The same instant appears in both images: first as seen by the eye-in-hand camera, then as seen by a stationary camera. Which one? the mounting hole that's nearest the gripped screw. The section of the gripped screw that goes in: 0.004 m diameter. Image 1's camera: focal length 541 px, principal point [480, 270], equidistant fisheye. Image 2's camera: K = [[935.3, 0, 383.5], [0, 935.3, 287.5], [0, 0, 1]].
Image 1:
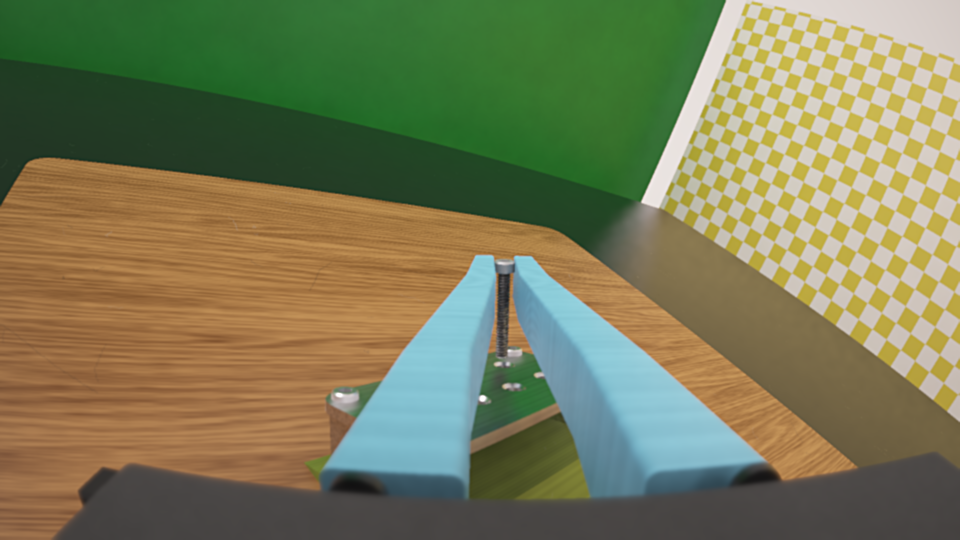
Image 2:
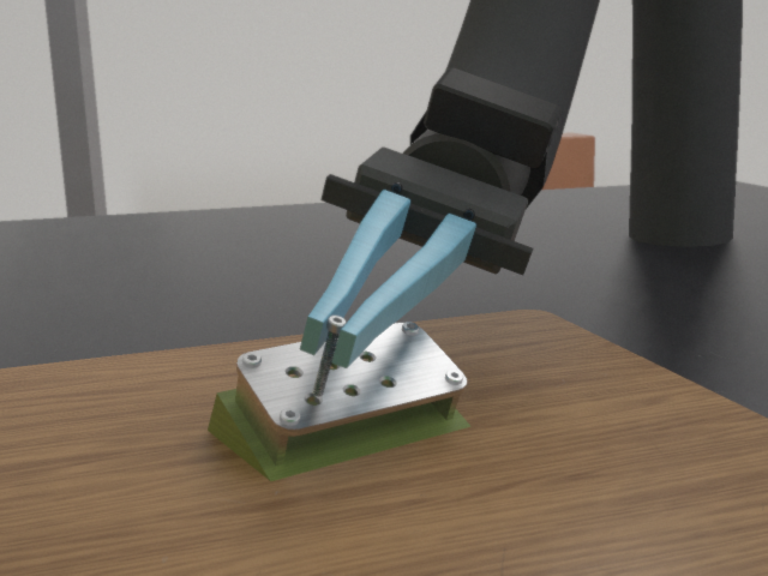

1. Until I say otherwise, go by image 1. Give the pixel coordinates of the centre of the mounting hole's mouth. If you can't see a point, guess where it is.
[504, 364]
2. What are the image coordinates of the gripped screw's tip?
[501, 356]
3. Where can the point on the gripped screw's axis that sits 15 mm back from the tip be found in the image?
[503, 309]
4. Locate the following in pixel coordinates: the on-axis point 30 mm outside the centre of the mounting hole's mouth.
[510, 268]
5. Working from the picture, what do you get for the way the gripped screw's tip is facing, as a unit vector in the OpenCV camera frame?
[-0.02, 0.98, 0.21]
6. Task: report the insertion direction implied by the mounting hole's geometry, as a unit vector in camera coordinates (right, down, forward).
[-0.05, 0.99, 0.11]
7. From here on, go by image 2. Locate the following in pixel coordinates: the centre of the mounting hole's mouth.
[313, 399]
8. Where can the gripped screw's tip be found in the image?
[317, 393]
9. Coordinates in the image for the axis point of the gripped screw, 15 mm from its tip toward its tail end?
[327, 357]
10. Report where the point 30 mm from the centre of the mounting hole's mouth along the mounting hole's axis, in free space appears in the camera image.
[326, 329]
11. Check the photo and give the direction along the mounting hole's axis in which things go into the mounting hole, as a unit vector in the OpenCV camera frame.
[-0.19, 0.82, 0.54]
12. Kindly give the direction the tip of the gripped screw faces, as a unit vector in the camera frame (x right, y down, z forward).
[-0.25, 0.86, 0.45]
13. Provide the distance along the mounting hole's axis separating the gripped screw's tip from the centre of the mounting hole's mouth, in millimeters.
2.7
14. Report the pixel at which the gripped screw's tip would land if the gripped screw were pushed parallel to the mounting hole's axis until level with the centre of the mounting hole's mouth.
[316, 399]
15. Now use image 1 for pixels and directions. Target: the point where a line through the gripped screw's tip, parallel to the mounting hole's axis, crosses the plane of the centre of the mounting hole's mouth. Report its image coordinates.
[501, 364]
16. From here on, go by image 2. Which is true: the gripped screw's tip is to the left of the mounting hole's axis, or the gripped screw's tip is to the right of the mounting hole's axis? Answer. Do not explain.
Right
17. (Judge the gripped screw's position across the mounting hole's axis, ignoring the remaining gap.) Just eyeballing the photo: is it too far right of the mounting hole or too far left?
It's too far right.
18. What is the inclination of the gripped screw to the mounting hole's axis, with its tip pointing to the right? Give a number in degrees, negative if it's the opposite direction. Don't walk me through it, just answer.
-3
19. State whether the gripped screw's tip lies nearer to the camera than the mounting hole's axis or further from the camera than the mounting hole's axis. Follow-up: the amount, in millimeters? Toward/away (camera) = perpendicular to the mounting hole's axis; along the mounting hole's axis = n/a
0.1 mm nearer
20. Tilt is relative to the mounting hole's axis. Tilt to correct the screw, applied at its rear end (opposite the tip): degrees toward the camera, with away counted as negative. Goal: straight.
5°
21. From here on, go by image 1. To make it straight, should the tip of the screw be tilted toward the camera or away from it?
The tip should be tilted 6° toward the camera.
